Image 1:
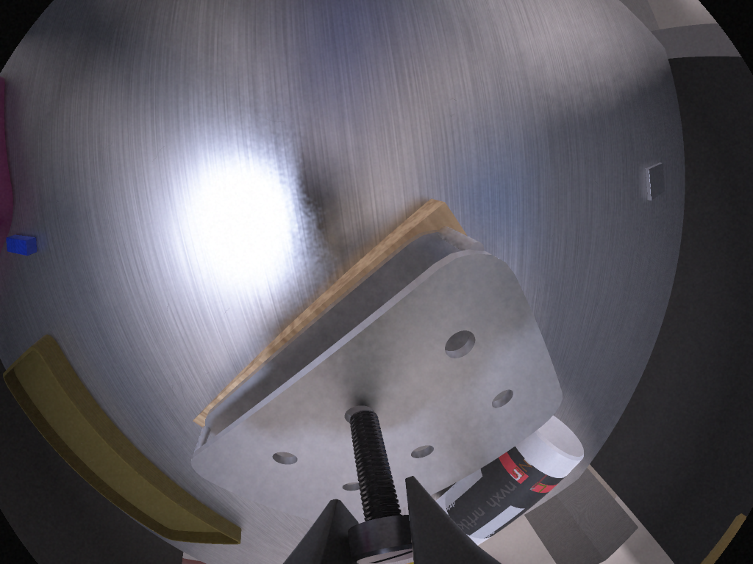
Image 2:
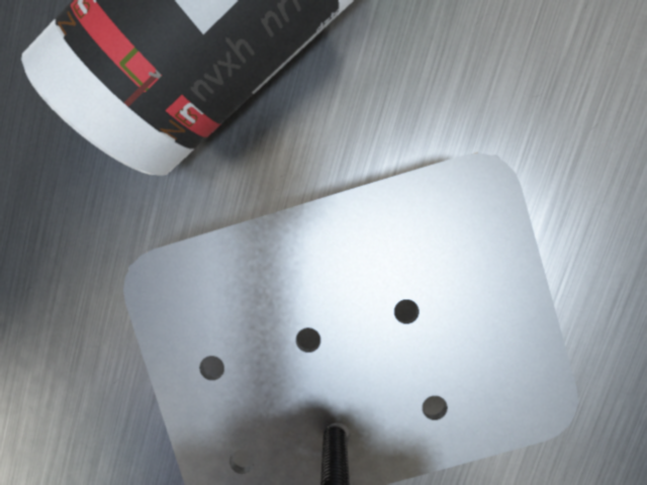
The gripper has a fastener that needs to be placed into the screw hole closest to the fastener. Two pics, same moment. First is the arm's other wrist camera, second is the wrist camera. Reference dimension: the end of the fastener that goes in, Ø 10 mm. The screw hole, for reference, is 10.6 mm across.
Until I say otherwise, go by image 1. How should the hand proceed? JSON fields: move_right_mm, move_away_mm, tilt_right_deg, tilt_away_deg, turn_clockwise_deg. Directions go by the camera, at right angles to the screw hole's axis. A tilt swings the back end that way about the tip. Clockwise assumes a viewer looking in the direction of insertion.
{"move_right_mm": -1.2, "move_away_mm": -0.1, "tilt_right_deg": 0, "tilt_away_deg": 1, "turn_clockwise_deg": 0}
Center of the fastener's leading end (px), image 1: (363, 418)
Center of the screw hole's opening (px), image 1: (359, 415)
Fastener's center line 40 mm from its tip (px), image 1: (385, 528)
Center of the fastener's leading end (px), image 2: (334, 436)
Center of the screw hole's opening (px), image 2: (337, 435)
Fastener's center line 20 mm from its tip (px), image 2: (335, 471)
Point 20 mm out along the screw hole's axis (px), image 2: (338, 469)
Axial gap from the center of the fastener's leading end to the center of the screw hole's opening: 1.6 mm
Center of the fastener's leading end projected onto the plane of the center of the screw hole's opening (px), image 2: (334, 434)
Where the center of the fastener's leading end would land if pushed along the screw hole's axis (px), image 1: (363, 415)
